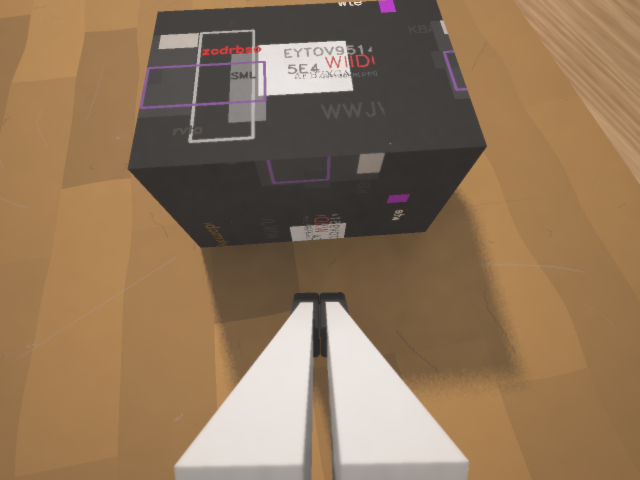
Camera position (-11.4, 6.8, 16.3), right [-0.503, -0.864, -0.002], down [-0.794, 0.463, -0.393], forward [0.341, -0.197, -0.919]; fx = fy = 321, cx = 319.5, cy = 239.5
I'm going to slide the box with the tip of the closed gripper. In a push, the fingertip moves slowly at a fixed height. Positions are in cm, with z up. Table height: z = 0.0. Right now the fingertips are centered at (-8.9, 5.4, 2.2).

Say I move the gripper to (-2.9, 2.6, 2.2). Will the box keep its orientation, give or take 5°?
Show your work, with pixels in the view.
The push goes from (319, 305) to (308, 178).
In the view, it goes mostly up.
The center of mass is at (307, 134). Projected to the push's height, it's at (307, 152).
The push's line passes through the center of mass.
Pushing up, through the center of mass, slides it with almost no turn.
Answer: Yes
